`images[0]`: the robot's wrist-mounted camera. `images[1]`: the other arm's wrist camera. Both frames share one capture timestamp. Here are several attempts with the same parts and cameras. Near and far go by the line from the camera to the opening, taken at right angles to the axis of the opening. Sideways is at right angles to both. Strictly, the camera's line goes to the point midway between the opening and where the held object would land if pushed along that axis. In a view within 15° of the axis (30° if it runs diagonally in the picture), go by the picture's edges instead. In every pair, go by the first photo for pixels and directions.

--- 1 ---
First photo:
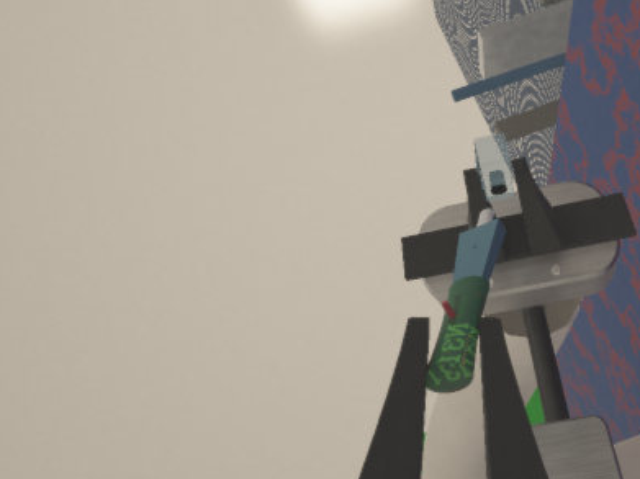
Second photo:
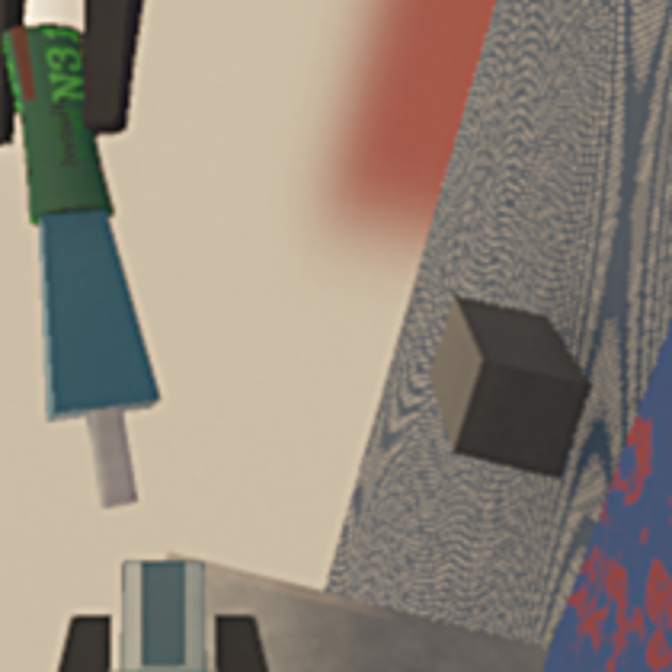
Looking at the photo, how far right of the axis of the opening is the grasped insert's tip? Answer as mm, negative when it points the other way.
-5.4
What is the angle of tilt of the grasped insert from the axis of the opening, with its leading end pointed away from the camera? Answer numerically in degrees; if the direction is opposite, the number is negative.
0

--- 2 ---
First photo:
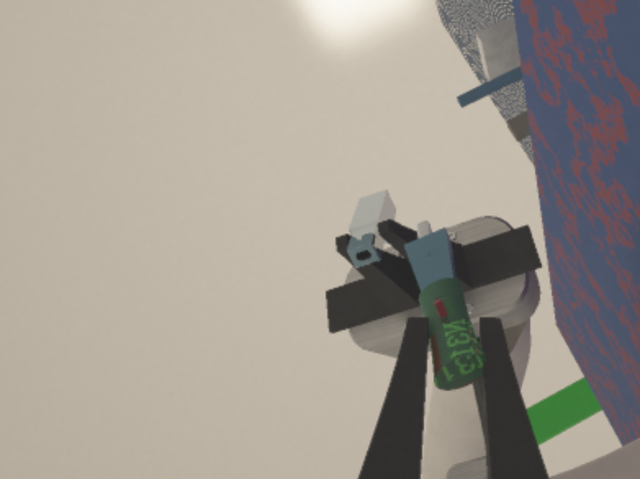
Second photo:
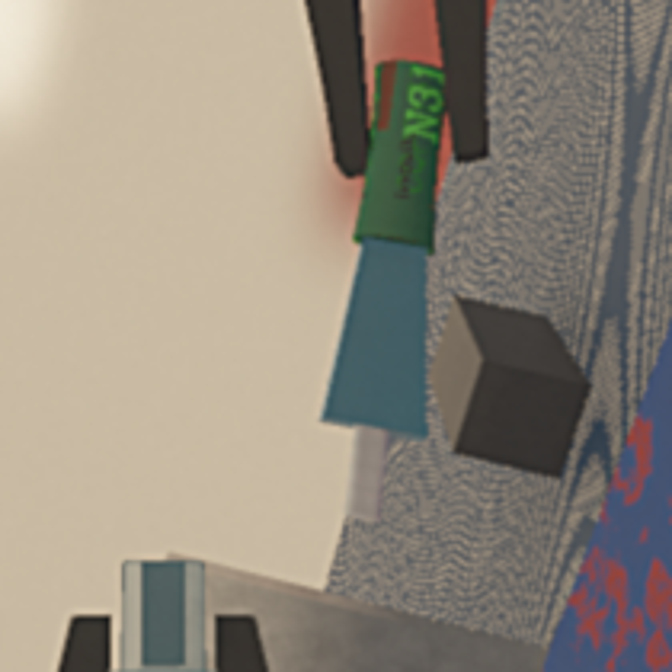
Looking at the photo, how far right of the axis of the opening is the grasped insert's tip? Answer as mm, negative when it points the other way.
19.7
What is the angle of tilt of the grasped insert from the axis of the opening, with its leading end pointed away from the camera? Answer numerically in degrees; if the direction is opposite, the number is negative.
6

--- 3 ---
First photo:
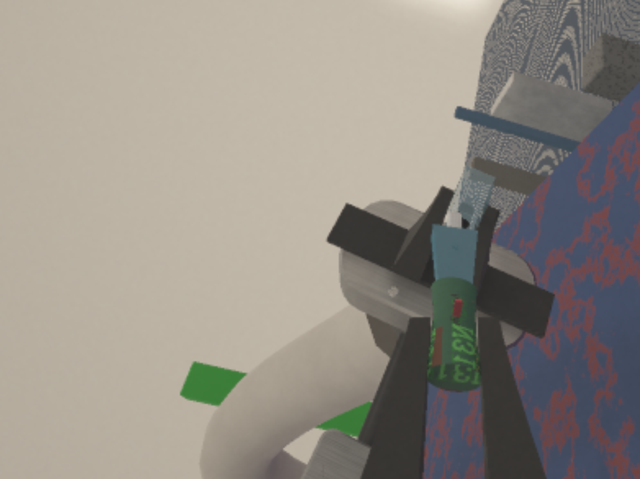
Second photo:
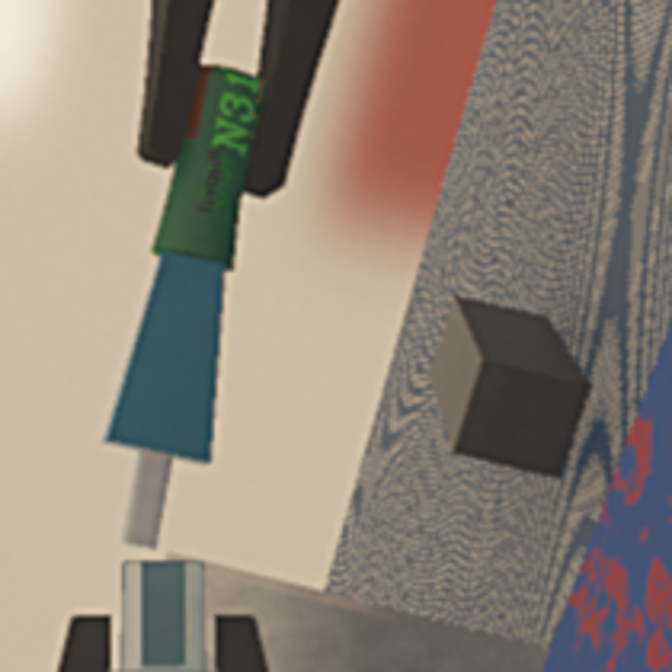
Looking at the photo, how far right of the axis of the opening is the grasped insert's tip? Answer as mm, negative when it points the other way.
-3.4
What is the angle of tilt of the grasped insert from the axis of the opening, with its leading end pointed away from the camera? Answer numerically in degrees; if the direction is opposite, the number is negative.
-1

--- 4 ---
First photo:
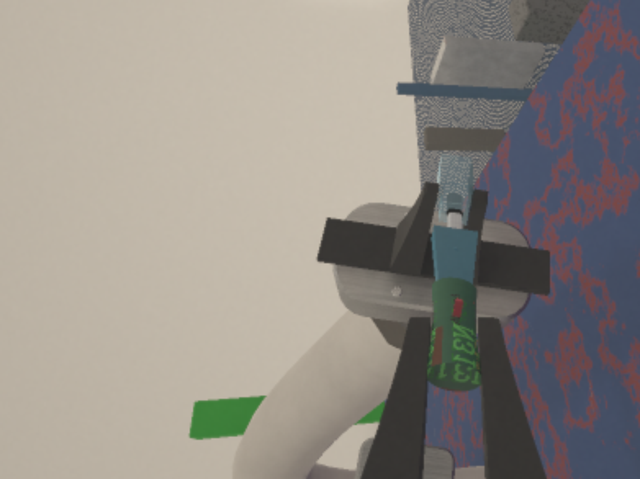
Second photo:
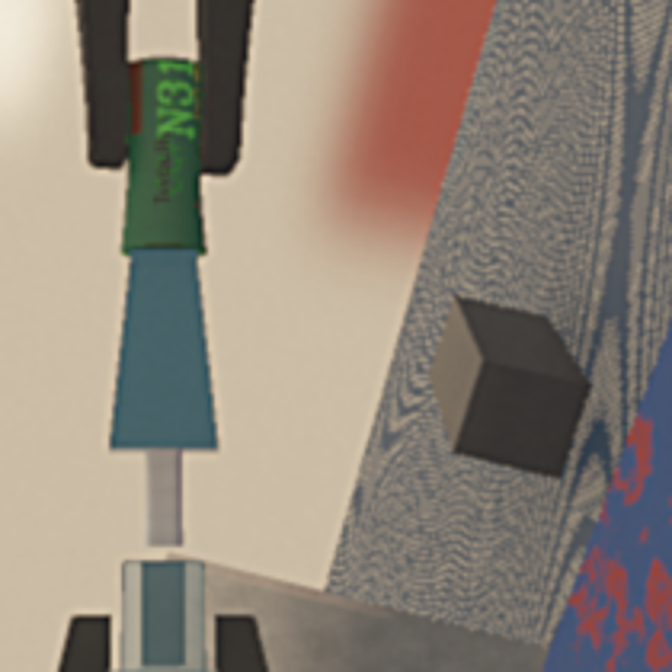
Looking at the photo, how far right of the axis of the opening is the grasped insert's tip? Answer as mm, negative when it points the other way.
0.1
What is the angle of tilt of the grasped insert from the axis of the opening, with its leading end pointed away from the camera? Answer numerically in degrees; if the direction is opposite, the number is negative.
0

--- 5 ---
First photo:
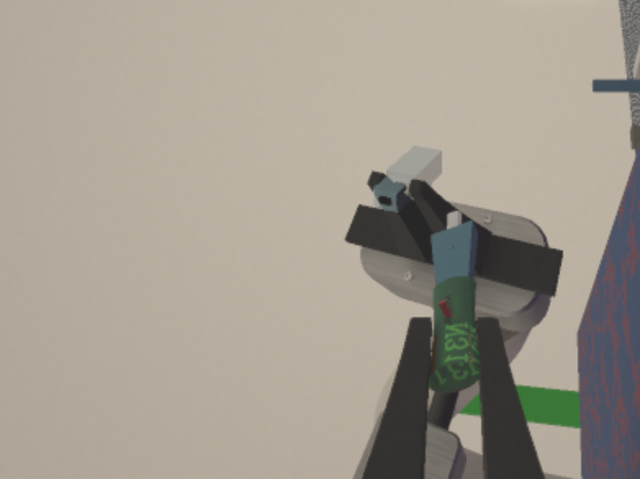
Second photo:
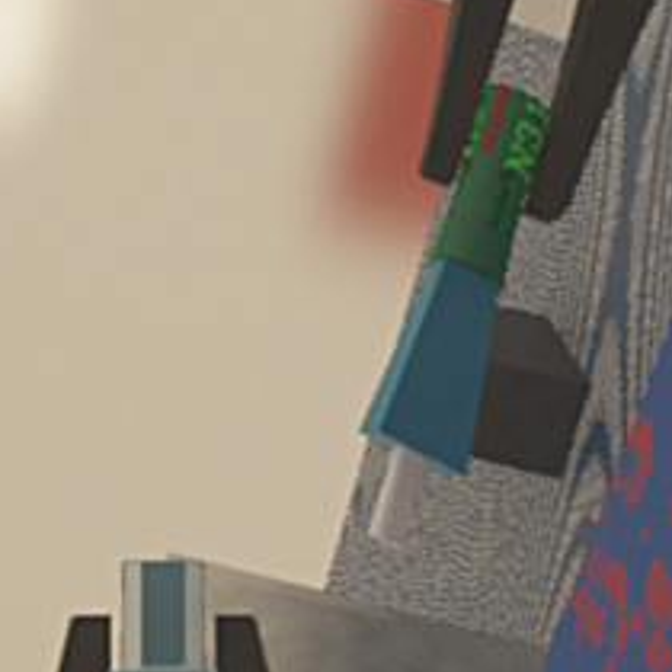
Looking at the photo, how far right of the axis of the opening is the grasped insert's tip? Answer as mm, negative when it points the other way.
23.1
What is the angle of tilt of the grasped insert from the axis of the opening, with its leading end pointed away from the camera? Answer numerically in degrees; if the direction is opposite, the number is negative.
15

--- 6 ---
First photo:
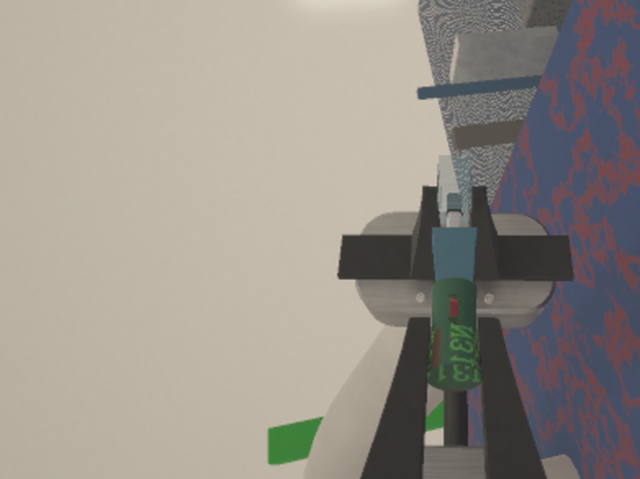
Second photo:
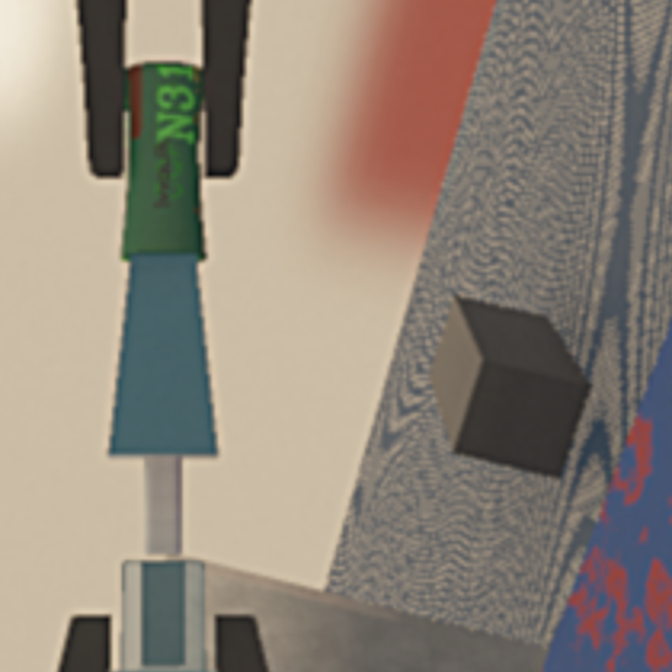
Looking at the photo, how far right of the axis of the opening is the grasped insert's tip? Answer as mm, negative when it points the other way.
0.0
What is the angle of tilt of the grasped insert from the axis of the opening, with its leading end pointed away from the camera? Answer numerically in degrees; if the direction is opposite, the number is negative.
0
